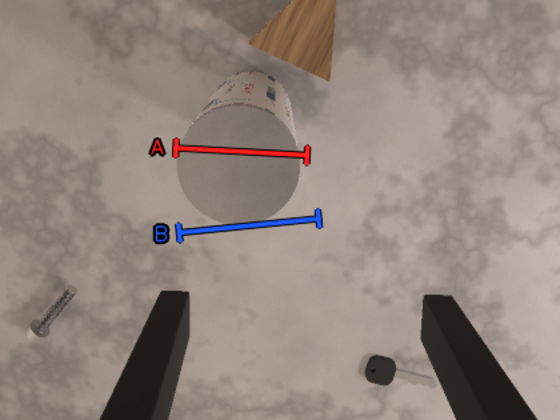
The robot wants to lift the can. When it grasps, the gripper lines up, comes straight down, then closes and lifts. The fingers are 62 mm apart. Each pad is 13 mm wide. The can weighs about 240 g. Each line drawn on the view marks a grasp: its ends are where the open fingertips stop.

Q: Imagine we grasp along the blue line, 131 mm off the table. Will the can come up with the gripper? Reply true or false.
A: false
